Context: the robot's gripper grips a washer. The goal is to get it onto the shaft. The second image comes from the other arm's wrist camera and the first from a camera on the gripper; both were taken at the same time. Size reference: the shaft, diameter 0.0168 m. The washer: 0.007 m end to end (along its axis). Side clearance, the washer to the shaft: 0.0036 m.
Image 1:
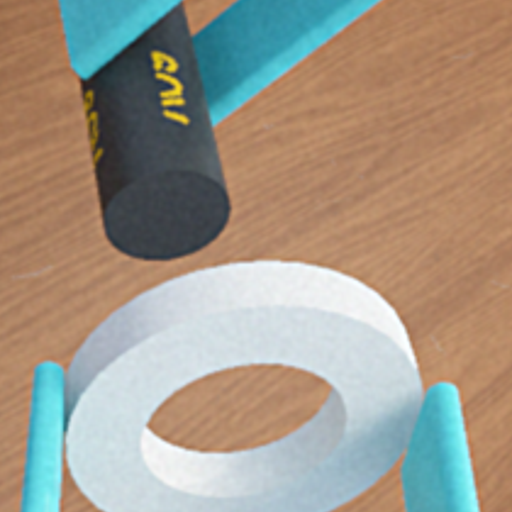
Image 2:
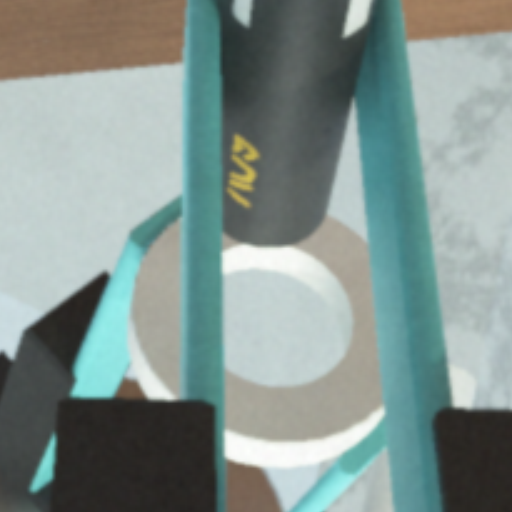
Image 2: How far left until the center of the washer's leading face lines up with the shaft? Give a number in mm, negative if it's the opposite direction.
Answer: 4
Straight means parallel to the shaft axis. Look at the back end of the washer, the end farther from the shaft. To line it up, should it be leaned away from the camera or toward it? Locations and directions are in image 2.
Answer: Away
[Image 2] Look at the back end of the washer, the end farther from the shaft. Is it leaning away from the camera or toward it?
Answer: Toward it
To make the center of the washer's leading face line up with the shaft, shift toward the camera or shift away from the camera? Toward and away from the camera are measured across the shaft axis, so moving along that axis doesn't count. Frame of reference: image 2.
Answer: Away
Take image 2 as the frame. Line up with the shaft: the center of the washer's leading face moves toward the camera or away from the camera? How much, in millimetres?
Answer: Away, 2 mm
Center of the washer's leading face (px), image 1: (234, 390)
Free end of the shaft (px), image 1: (167, 217)
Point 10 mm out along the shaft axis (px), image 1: (178, 276)
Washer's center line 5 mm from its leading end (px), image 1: (241, 421)
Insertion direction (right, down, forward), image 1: [-0.12, -0.83, 0.54]
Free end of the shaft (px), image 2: (265, 193)
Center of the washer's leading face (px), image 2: (272, 311)
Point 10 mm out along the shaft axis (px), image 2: (259, 233)
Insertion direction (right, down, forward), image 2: [0.03, -0.62, -0.78]
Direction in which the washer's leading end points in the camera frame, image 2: [0.11, -0.66, -0.75]
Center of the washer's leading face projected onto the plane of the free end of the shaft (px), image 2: (291, 210)
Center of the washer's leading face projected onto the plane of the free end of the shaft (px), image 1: (197, 219)
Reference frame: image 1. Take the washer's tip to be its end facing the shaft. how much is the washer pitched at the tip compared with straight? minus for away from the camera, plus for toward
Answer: -6°
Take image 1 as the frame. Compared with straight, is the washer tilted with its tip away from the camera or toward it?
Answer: It's tilted with its tip away from the camera.
